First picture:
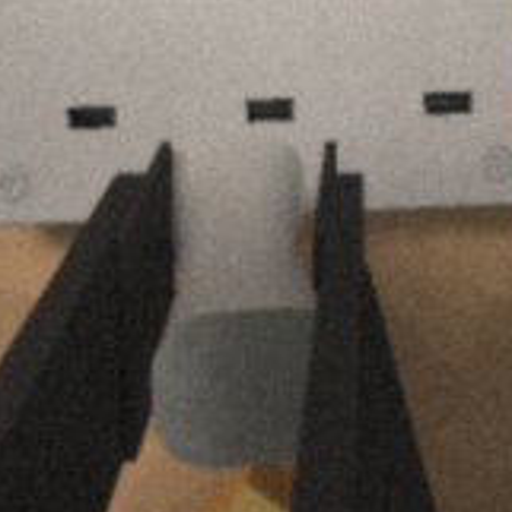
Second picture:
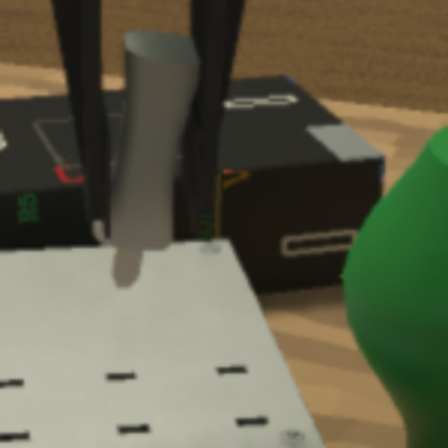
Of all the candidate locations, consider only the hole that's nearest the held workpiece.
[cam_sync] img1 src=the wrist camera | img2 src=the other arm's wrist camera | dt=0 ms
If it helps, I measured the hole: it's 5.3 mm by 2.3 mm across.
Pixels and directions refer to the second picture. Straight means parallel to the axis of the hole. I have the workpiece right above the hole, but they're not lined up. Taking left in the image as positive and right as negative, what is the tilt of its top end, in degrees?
-9°
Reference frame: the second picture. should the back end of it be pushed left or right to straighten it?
left
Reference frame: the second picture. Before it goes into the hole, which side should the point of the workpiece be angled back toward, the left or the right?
It should be angled back toward the right.
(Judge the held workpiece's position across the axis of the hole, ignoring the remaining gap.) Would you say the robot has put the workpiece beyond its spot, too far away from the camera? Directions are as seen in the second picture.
Yes
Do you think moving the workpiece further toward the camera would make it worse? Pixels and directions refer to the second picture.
No
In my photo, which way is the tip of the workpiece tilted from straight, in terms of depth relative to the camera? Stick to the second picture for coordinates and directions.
Away from the camera
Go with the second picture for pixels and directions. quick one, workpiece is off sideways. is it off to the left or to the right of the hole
to the left
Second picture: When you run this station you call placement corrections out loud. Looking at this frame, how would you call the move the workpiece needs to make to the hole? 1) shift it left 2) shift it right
2
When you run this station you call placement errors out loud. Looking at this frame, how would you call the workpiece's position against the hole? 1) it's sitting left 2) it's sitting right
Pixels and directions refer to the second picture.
1
